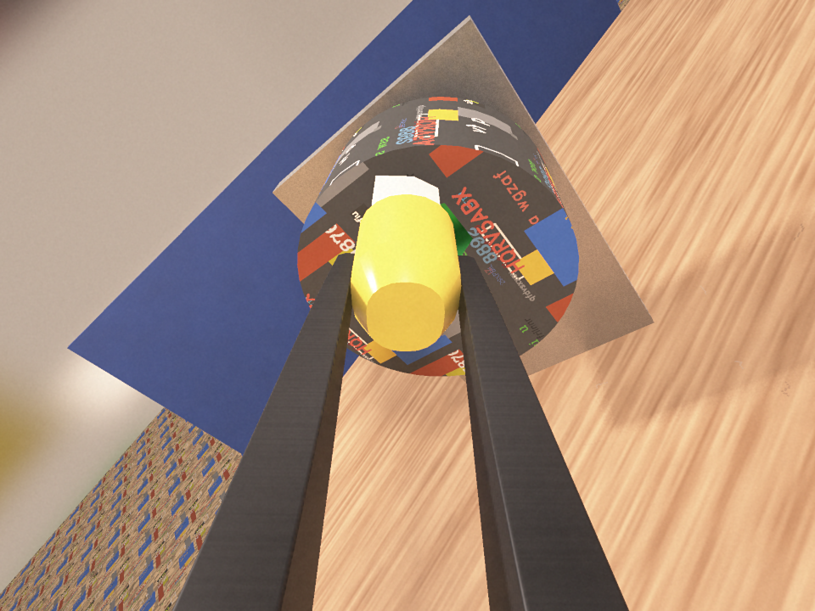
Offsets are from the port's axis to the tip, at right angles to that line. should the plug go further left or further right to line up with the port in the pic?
further right
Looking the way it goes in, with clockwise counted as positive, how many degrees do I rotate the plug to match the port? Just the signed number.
-40
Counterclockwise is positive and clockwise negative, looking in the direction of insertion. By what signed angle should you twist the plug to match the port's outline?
+40°
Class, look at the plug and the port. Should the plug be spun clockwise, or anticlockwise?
anticlockwise
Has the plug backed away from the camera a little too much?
No
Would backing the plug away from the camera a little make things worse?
No
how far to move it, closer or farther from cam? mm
farther, 10.0 mm
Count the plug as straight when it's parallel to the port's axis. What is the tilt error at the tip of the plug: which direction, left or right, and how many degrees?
Left, 4°
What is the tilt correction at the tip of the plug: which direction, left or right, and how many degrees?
Right, 4°
